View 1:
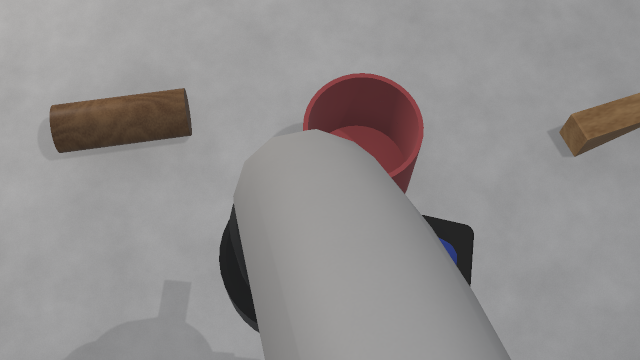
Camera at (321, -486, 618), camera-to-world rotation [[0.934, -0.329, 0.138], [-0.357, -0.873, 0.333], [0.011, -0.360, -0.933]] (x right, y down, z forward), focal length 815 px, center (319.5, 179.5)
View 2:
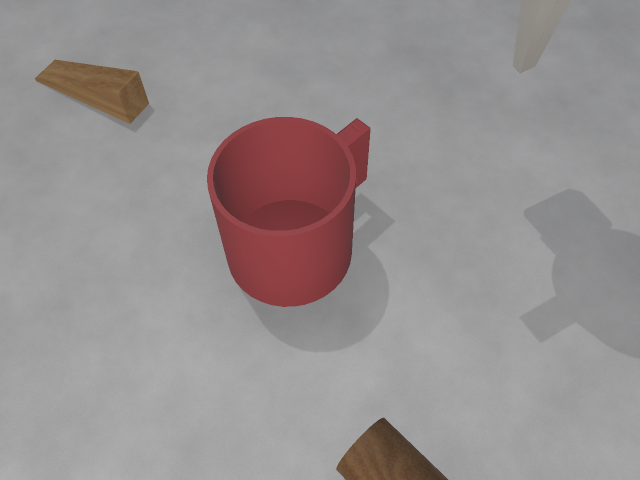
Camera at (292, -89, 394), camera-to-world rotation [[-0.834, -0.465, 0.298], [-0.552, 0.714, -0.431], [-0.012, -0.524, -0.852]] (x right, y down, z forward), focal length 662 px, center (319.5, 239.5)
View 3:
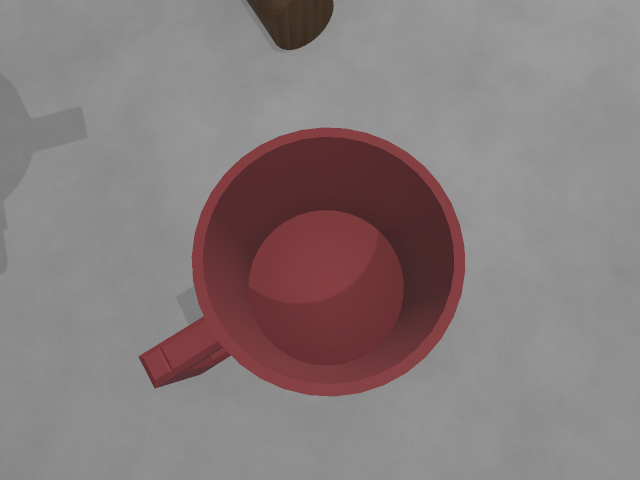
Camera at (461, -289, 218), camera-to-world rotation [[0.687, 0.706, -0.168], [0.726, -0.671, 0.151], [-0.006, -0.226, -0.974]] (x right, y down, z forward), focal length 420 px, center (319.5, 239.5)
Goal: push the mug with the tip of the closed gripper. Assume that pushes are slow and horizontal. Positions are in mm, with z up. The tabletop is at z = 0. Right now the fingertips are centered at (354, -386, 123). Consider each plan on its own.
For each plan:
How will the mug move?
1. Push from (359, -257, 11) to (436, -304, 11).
It slides, and turns counterclockwise by about 25° (seen from above).
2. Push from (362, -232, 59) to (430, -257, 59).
It slides, and turns clockwise by about 5° (seen from above).
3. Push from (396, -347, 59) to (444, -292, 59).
It slides, and turns counterclockwise by about 5° (seen from above).
